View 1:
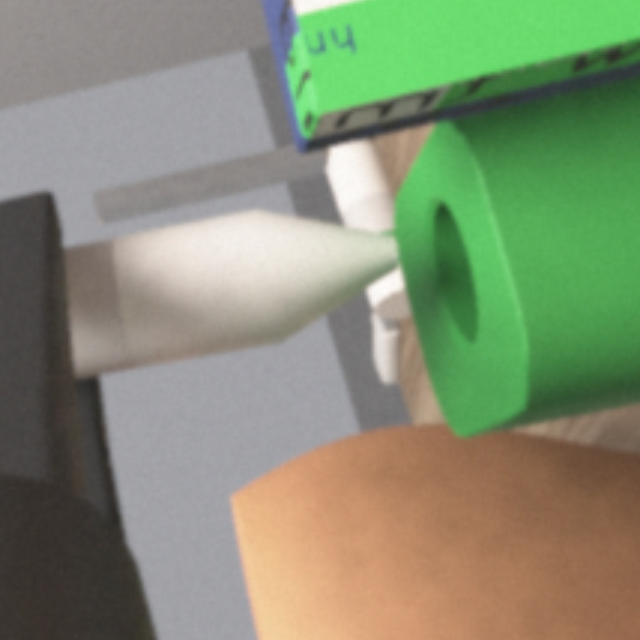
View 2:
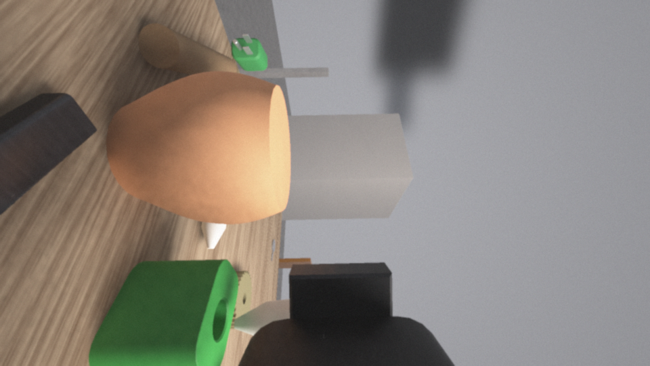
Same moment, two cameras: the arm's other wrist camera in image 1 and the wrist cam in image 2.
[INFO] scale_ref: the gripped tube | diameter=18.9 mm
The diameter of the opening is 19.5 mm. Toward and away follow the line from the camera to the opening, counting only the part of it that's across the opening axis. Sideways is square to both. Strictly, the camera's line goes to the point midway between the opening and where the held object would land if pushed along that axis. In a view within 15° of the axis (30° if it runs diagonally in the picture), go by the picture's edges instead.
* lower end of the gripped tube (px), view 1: (394, 252)
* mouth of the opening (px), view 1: (449, 273)
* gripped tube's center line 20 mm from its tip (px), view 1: (246, 280)
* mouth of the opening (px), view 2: (221, 319)
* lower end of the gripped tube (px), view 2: (235, 323)
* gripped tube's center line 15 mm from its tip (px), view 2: (263, 320)
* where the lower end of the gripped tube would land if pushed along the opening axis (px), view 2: (223, 324)
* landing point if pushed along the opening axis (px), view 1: (443, 241)
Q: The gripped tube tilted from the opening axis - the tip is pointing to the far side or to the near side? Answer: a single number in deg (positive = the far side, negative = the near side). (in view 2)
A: -5
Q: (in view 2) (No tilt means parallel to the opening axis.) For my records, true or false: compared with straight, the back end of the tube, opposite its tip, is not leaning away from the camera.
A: False
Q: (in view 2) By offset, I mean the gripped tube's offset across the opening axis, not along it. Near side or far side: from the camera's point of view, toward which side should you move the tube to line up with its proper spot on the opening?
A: Near side
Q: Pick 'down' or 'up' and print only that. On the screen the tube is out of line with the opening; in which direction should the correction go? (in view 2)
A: up
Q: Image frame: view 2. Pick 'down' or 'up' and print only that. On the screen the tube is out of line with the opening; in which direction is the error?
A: down
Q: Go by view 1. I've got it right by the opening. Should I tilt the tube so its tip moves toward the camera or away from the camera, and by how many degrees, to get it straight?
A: Tip away from the camera, 6°
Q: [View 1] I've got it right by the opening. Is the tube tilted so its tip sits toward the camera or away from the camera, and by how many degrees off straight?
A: Tip toward the camera, 6°
